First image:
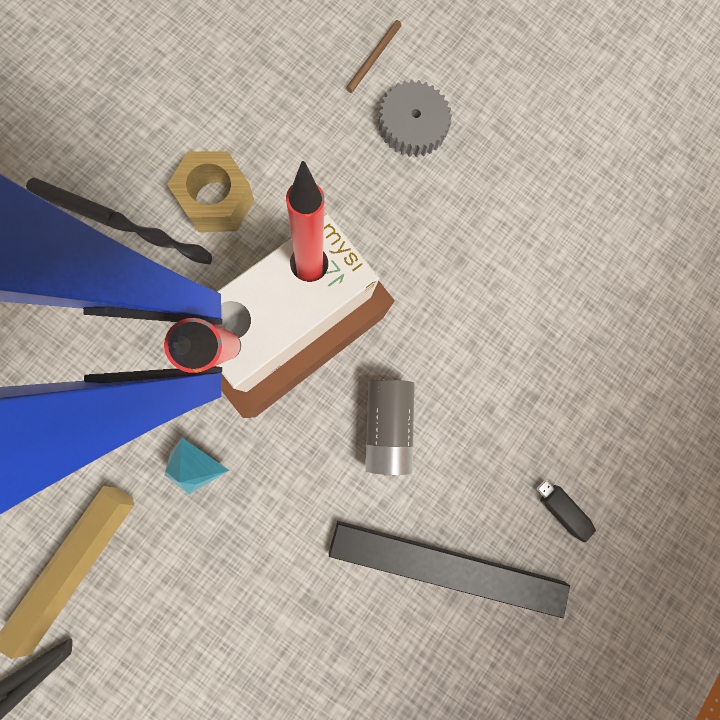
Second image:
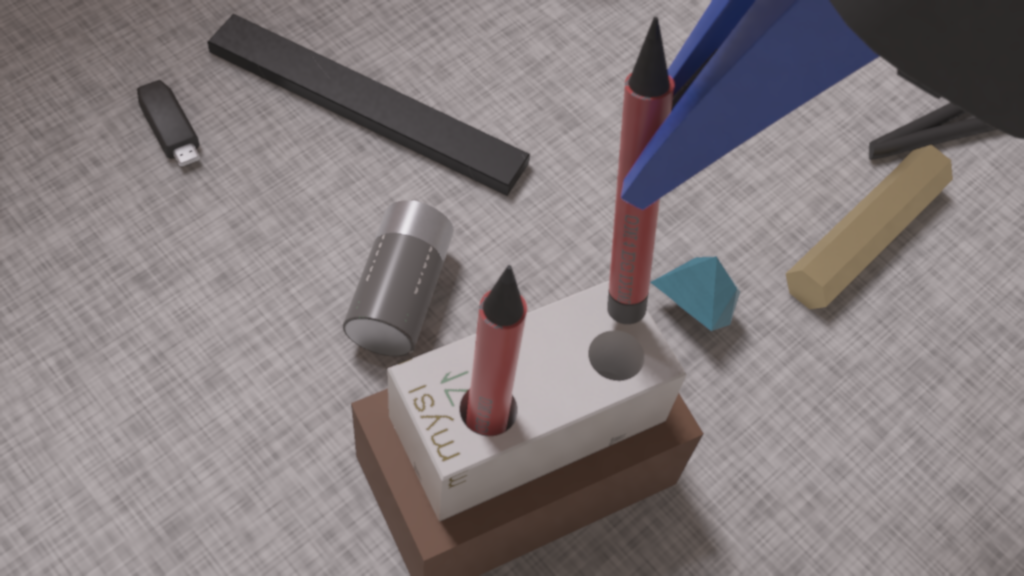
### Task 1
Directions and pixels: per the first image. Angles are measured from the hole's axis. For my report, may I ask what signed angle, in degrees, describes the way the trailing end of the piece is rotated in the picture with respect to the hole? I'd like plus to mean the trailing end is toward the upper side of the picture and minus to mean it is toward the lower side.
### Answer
-8.5°

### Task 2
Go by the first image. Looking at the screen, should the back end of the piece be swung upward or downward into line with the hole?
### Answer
upward

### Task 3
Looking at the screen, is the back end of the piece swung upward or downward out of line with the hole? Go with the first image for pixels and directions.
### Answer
downward

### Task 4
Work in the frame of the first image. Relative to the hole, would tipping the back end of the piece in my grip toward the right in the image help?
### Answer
No

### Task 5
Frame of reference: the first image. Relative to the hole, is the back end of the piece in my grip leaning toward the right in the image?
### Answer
Yes

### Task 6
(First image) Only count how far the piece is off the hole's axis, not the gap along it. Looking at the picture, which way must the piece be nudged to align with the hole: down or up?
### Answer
Up
